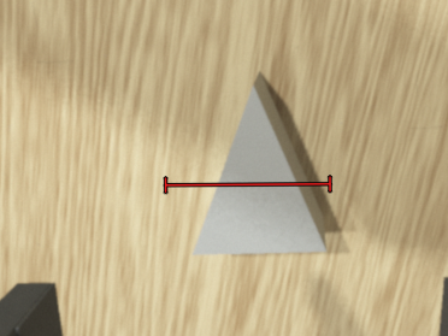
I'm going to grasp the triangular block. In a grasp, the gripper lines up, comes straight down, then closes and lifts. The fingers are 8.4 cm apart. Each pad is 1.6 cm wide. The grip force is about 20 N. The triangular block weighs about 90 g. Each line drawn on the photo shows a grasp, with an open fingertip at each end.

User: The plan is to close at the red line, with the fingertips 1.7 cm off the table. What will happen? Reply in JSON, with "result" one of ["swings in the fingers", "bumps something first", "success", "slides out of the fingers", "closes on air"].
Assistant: {"result": "success"}
